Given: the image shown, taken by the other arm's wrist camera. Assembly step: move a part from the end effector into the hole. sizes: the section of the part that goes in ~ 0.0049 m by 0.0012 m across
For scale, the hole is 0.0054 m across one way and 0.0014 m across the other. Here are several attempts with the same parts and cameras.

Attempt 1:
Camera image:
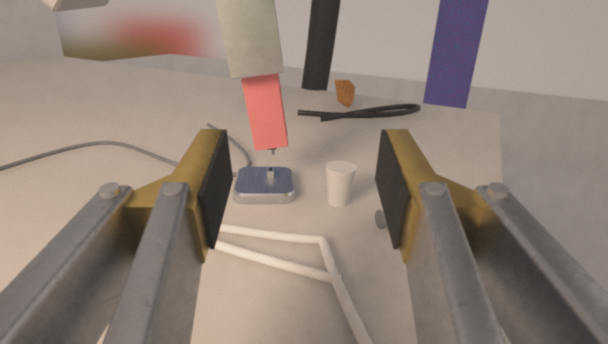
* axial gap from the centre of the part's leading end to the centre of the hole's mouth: 11.0 mm

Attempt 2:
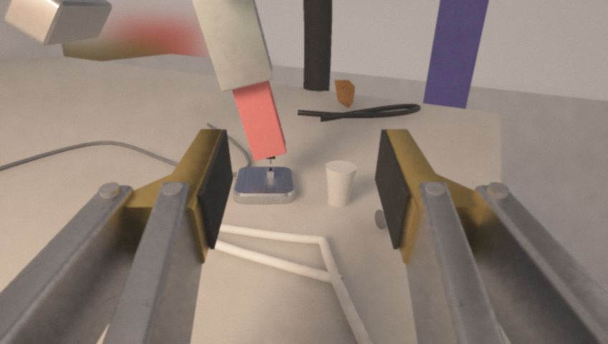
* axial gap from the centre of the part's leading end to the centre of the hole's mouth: 4.9 mm

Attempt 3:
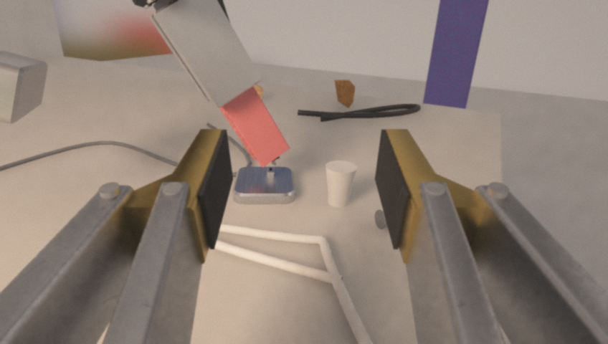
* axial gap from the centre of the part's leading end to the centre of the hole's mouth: 4.4 mm

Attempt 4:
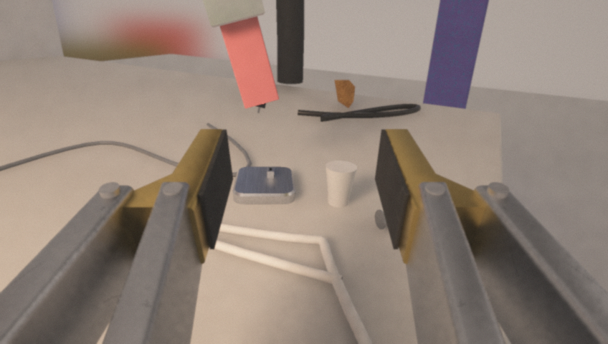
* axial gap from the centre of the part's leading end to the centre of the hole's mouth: 41.0 mm

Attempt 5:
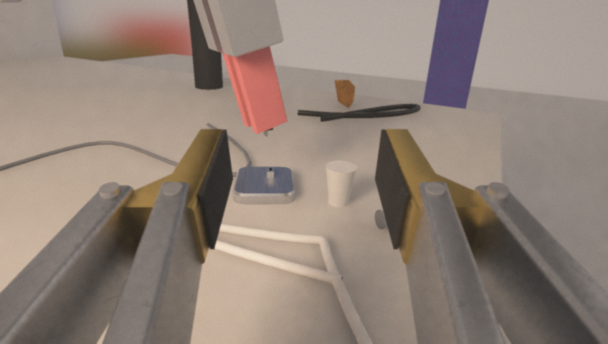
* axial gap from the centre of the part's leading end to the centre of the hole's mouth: 26.6 mm

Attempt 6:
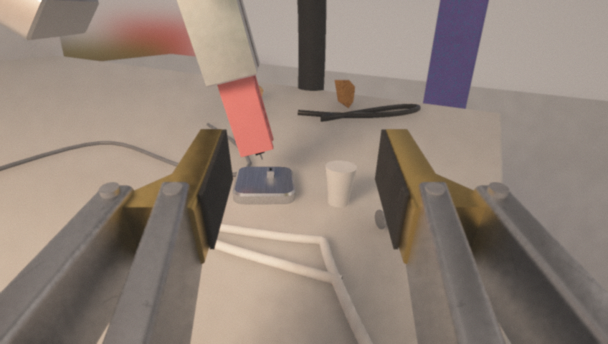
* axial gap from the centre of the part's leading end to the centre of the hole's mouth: 7.9 mm

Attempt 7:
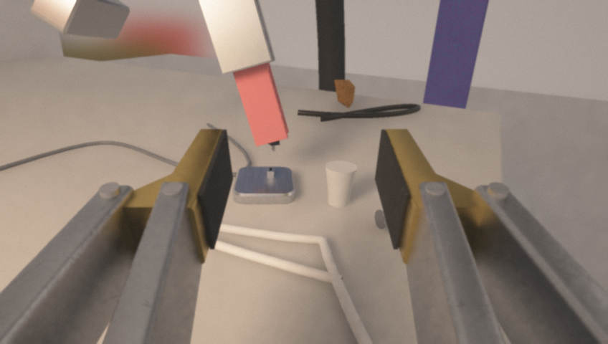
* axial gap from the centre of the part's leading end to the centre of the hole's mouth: 11.6 mm

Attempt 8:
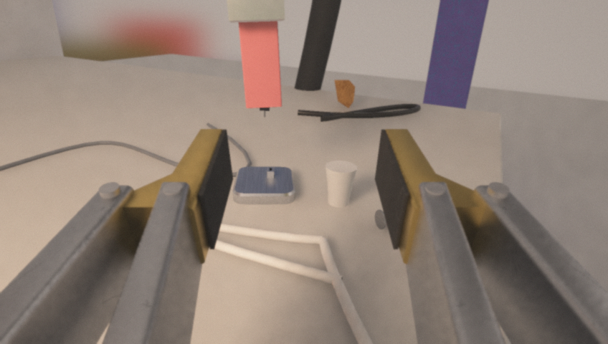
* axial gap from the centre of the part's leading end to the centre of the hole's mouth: 39.2 mm
